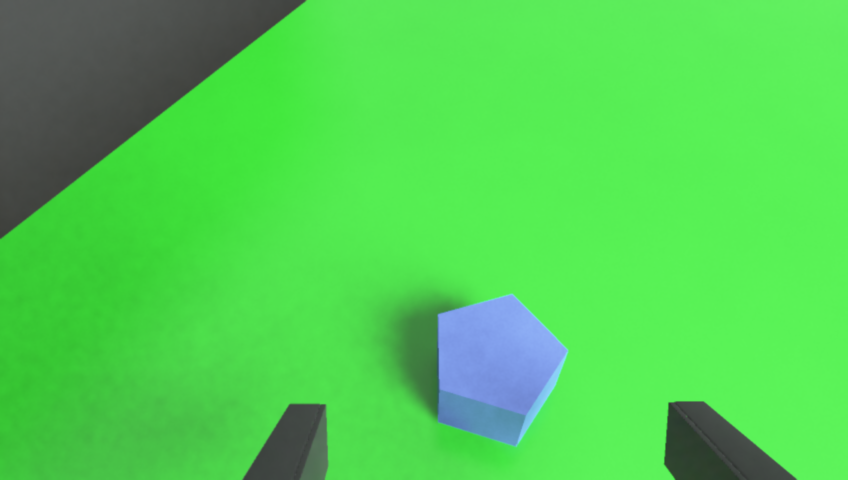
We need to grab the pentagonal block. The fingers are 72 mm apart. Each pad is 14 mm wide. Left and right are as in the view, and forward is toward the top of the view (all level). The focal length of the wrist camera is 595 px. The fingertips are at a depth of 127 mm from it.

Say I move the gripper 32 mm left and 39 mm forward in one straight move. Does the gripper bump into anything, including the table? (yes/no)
no

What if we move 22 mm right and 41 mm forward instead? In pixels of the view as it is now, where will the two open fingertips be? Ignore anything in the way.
[431, 279] and [711, 278]

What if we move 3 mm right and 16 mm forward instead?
[349, 366] and [661, 364]
